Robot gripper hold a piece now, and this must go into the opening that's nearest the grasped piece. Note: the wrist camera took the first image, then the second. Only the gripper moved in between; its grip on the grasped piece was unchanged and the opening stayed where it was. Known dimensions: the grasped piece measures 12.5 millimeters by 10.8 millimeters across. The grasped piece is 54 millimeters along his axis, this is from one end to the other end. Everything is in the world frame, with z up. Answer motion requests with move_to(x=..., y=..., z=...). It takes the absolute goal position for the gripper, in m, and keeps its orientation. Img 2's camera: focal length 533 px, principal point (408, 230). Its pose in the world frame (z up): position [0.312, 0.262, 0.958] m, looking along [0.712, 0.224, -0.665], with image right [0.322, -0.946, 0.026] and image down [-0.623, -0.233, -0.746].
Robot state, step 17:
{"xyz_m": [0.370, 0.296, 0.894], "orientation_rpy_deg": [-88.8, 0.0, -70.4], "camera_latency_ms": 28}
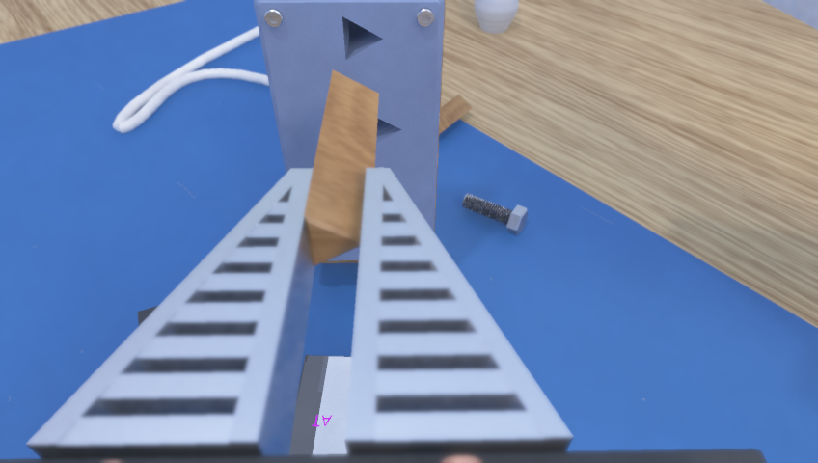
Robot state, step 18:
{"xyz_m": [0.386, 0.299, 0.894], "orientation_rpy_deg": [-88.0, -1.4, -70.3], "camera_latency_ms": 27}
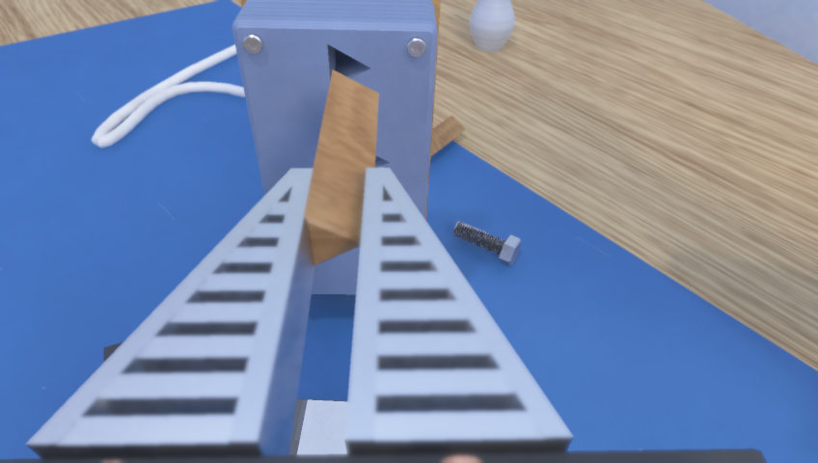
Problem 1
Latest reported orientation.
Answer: [-88.0, -1.4, -70.3]
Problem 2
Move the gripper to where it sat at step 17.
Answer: move_to(x=0.370, y=0.296, z=0.894)
